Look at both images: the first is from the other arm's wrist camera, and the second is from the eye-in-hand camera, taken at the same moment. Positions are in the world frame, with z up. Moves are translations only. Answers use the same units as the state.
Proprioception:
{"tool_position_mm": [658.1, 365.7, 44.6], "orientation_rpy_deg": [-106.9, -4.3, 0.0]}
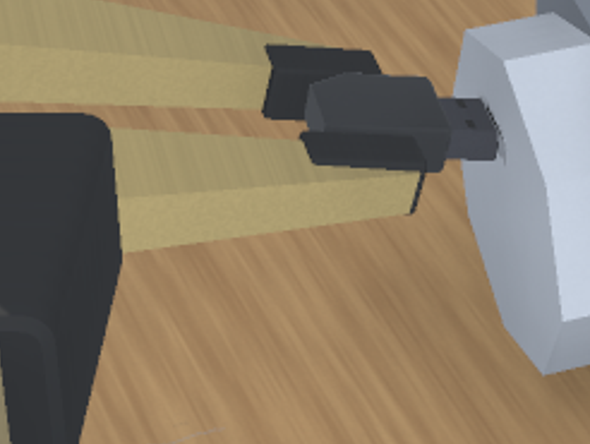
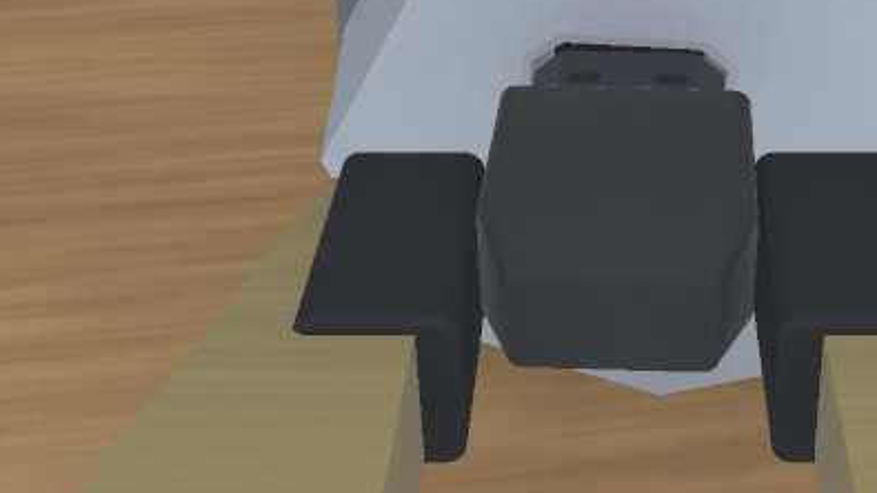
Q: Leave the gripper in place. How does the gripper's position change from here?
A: [0.0, 0.0, 0.0]

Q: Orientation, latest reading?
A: [-106.9, -4.3, 0.0]
